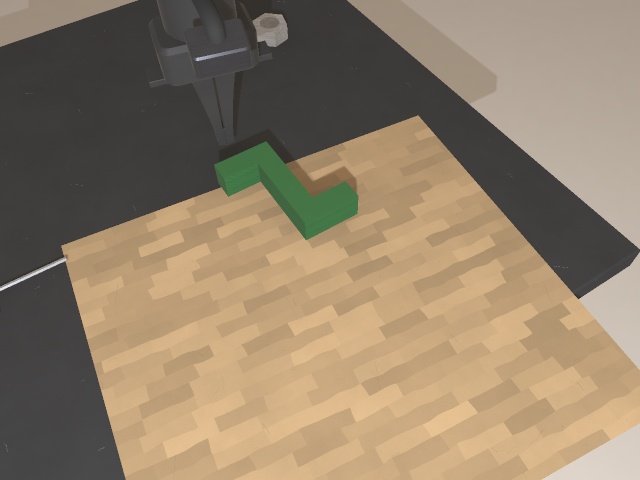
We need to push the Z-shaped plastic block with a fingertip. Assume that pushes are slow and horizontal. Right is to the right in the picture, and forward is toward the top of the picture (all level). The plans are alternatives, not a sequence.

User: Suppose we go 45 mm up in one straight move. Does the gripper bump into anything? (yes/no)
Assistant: no

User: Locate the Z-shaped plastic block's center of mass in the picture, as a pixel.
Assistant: [285, 189]

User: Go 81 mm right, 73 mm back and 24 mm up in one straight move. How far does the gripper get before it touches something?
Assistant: About 31 mm

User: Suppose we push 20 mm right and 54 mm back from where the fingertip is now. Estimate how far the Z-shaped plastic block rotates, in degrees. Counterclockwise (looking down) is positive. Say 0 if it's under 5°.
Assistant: 11

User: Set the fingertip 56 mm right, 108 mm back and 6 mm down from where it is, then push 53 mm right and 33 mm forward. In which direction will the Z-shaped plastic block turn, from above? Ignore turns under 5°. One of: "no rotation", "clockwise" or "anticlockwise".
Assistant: anticlockwise

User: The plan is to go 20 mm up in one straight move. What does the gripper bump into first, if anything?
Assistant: Nothing

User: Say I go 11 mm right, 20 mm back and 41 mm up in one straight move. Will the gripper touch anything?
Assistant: No

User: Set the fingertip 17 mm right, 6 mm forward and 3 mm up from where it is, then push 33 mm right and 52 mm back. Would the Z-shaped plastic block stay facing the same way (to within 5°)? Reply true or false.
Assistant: true

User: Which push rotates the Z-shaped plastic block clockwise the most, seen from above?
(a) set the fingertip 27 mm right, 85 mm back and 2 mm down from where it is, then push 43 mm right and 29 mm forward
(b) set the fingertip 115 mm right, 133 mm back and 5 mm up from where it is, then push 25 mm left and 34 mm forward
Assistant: (a)

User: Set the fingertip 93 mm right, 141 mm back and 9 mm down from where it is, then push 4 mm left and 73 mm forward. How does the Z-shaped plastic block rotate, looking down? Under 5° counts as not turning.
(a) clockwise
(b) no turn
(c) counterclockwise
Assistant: c

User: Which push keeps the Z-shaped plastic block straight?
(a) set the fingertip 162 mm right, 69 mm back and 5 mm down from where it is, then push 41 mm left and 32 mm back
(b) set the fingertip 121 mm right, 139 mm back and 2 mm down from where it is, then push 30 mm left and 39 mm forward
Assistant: (b)

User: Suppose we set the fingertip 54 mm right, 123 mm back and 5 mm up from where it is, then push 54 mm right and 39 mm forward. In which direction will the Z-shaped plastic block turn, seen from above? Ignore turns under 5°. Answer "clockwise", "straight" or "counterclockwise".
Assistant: counterclockwise

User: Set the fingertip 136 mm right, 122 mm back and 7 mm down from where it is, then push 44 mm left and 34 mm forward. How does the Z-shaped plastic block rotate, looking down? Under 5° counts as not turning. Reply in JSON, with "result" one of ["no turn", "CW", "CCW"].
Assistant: {"result": "no turn"}
